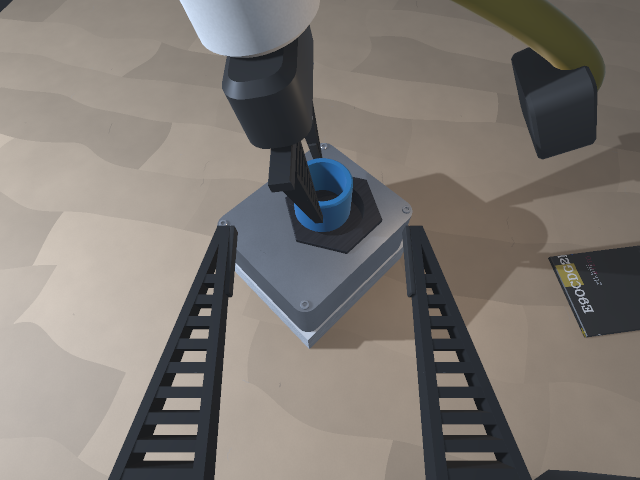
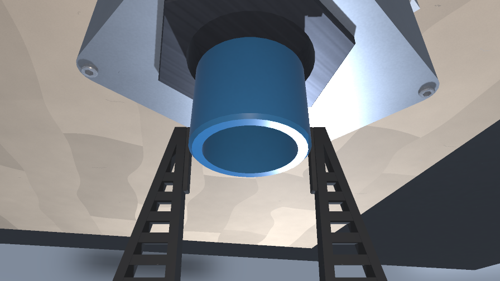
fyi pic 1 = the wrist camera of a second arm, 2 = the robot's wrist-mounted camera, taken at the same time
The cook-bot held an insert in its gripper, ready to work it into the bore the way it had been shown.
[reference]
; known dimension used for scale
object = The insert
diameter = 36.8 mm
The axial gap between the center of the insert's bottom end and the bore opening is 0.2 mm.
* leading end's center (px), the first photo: [322, 207]
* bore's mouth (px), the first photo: [332, 208]
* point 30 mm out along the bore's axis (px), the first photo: [333, 180]
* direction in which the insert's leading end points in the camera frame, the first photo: [0.01, 0.47, 0.88]
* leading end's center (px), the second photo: [250, 78]
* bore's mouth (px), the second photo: [250, 64]
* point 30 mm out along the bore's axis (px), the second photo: [250, 142]
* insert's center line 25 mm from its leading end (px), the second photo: [250, 140]
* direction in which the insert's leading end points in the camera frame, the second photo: [0.00, -0.85, 0.52]
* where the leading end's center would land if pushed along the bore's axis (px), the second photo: [250, 78]
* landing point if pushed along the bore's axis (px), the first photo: [322, 207]

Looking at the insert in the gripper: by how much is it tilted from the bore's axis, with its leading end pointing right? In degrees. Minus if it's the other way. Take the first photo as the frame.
0.0

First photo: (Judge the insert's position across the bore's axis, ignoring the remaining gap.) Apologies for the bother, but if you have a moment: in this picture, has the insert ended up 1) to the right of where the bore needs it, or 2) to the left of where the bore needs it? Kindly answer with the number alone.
2

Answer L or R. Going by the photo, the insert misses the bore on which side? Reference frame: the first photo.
L

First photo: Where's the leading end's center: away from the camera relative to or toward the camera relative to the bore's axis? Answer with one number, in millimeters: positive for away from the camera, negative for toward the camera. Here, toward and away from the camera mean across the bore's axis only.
0.1

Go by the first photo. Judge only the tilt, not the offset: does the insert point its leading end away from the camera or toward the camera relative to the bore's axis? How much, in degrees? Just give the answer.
0.0°

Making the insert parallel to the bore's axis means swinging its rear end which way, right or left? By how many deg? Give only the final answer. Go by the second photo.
0.0°
